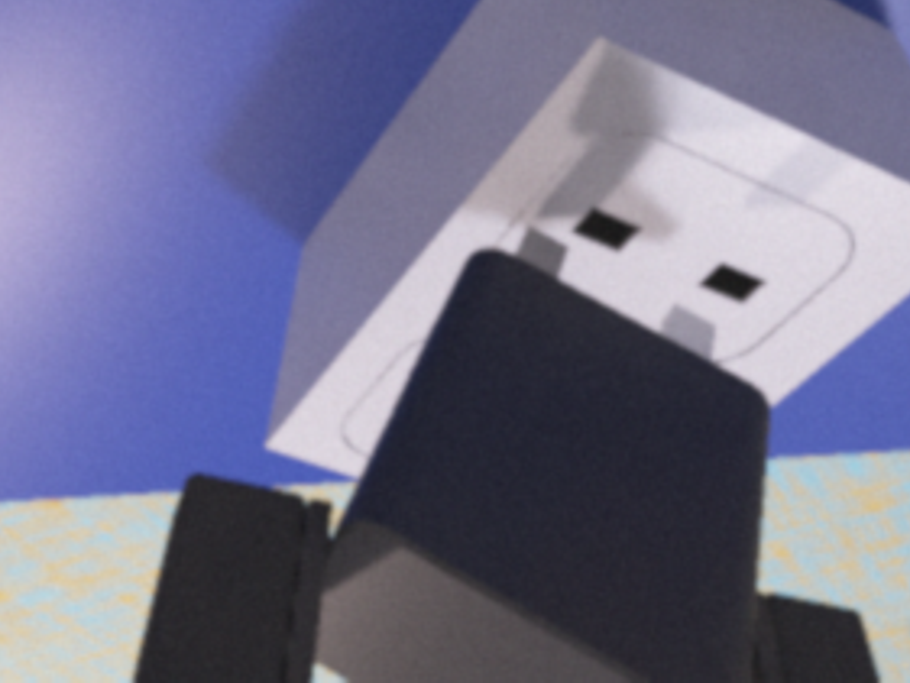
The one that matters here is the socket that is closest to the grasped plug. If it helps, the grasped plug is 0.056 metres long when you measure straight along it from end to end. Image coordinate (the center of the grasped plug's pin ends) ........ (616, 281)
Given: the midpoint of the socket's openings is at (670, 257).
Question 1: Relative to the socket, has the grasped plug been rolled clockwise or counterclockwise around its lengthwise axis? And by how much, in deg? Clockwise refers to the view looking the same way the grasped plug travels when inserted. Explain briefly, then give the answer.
Across its tip, its midline runs from (524, 232) to (710, 332)
Matched to the socket, that would run from (532, 220) to (701, 343)
So it's rolled about 10° counterclockwise
=> 10 degrees counterclockwise
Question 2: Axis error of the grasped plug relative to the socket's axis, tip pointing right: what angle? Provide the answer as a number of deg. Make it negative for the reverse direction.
15
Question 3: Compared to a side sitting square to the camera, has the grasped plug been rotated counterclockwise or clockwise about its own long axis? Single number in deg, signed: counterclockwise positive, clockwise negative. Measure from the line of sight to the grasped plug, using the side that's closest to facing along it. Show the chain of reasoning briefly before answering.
Across its tip, its midline runs from (524, 232) to (710, 332)
Square to the camera, that would run from (518, 247) to (718, 317)
So it's rolled about 12° clockwise
=> -12
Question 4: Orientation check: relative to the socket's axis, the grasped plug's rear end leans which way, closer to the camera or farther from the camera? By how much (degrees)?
12 degrees closer
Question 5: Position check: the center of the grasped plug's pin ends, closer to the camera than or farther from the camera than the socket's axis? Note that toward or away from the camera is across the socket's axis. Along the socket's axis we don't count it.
Closer
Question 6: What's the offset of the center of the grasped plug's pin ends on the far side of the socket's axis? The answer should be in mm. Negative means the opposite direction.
-3.9
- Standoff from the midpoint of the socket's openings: 6.3 mm
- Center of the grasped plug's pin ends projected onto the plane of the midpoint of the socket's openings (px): (612, 245)
